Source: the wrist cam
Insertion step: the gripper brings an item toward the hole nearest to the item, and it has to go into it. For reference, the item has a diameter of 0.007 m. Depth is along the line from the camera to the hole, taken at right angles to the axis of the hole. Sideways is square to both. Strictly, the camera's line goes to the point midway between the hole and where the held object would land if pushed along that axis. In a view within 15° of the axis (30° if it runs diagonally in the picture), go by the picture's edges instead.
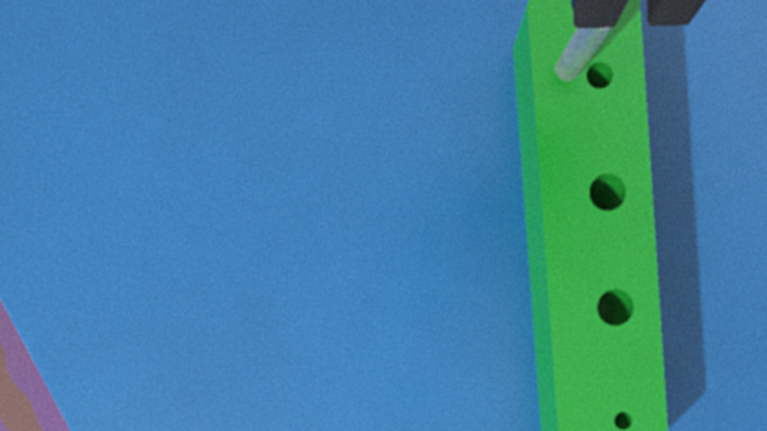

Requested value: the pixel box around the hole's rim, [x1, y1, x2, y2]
[586, 61, 613, 89]
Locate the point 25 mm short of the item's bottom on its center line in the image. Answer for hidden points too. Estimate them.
(590, 34)
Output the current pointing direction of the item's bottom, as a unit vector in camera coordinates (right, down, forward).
[-0.02, -0.10, 0.99]
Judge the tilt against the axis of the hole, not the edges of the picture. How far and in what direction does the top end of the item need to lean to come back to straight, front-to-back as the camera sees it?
1.9° away from the camera
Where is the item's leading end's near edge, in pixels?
(561, 78)
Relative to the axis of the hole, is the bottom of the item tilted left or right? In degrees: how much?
Left, 2.3°
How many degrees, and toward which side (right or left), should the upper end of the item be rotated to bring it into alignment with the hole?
2.3° to the left
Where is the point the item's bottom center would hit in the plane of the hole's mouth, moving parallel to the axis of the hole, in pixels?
(565, 72)
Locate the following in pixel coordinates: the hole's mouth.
(599, 75)
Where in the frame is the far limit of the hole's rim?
(606, 63)
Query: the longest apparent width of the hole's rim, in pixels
27 px
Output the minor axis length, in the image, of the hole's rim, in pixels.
27 px
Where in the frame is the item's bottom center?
(567, 69)
